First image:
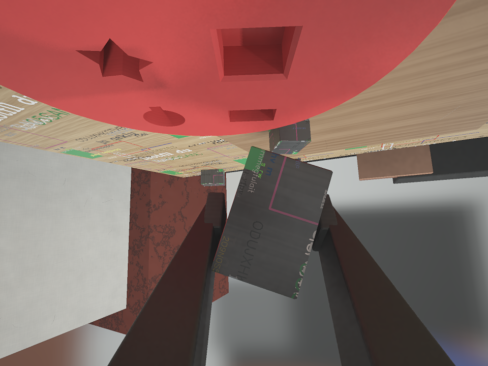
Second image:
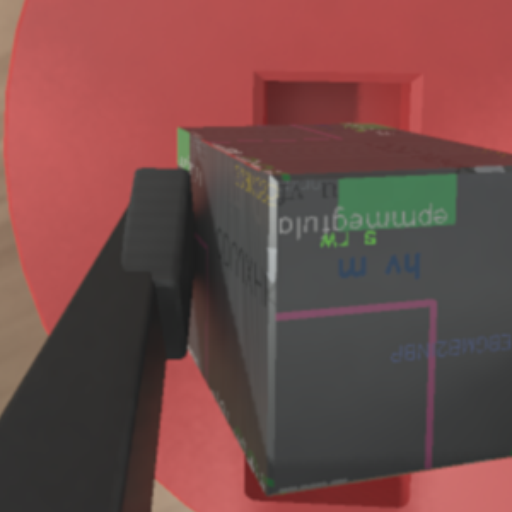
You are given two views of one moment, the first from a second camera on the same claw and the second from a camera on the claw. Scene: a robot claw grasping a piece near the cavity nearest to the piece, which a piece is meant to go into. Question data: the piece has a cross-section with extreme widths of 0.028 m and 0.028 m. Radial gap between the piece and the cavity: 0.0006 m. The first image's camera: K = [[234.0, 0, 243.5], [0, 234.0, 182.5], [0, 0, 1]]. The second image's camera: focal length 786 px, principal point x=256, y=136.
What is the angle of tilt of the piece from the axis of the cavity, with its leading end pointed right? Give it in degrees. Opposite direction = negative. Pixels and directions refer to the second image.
-19.8
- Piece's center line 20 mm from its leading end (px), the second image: x=328, y=261
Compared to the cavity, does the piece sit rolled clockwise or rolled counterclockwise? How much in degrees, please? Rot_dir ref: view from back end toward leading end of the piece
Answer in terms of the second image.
0.1 degrees counterclockwise
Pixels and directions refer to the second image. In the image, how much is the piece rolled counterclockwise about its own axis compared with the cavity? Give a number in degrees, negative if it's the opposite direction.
0.1
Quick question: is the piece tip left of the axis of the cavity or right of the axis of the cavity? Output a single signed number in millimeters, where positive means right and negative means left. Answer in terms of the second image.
-9.9
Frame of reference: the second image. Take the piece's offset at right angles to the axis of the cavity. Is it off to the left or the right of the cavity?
left
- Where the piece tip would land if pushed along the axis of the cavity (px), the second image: x=285, y=165
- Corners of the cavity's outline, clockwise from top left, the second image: x=263, y=81, x=412, y=83, x=406, y=229, x=261, y=225
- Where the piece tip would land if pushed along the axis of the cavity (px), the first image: x=278, y=54
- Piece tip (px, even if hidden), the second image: x=276, y=224
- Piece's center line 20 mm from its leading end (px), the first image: x=270, y=215
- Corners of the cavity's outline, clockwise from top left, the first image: x=216, y=33, x=296, y=30, x=283, y=77, x=223, y=79
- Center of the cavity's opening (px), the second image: x=335, y=155
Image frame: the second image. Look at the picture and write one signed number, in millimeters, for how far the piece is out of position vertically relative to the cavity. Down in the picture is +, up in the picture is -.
+2.1 mm
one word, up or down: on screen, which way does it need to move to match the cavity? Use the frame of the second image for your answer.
up
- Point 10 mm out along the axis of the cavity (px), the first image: x=255, y=80
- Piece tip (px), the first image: x=285, y=165
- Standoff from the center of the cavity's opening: 47.5 mm
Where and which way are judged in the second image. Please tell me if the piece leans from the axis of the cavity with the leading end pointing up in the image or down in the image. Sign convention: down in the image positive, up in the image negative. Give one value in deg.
1.4
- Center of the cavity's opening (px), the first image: x=254, y=58
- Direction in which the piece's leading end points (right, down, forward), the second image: [-0.28, -0.11, 0.95]
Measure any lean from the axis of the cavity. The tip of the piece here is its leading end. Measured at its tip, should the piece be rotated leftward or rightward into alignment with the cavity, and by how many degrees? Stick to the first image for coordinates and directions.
Leftward, 19.9°
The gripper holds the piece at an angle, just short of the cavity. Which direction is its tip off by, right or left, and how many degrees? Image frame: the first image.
Right, 19.9 degrees
